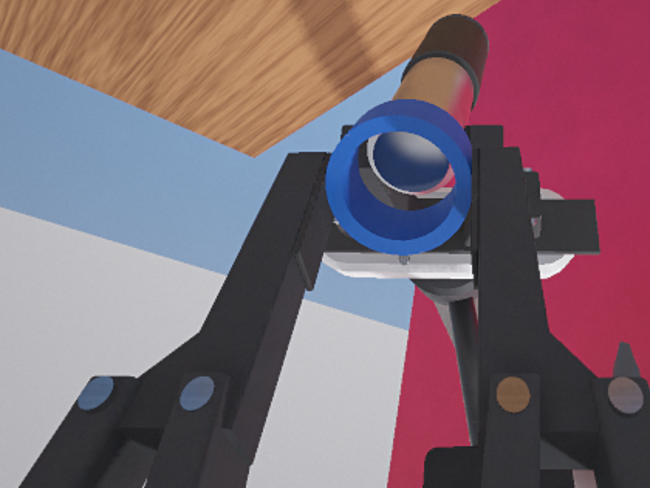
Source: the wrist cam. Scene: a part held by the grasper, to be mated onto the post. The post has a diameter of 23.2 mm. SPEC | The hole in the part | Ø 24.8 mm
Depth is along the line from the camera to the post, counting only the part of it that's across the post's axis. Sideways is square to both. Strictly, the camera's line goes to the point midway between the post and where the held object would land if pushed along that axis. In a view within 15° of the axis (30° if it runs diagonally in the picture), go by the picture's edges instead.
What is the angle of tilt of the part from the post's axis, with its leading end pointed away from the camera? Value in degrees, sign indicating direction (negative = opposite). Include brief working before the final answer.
If it were straight, the part would be seen about 32° from end-on
It's seen about 23° from end-on
Its back end leans 32 - 23 = 9° nearer to the camera, so its leading end points further from the camera
Answer: 9
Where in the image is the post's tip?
x=410, y=158
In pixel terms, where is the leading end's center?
x=408, y=162
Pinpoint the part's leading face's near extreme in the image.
x=432, y=103
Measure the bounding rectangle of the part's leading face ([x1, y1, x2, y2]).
[343, 98, 474, 223]
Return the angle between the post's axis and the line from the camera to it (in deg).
31
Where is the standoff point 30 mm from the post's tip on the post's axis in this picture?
x=379, y=235
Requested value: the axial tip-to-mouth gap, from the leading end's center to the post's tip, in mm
2.7
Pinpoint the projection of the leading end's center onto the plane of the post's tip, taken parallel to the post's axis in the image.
x=410, y=156
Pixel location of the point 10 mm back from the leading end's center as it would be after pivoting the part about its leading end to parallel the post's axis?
x=399, y=184
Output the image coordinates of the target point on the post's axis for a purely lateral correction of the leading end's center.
x=408, y=163
